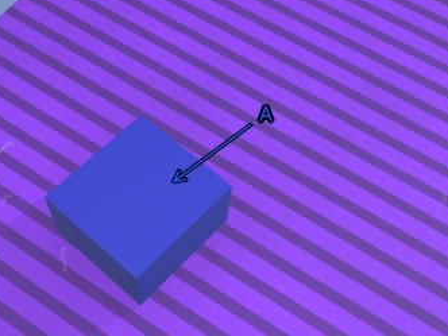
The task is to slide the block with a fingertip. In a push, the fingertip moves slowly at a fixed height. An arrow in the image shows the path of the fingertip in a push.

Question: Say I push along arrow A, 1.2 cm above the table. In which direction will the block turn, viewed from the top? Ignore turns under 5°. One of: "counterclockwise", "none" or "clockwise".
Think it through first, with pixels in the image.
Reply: The push goes from [250, 124] to [173, 181].
In the image, it goes mostly left.
The center of mass is at [140, 209].
The push's line passes through the center of mass.
Pushing left, through the center of mass, slides it with almost no turn.
Answer: none
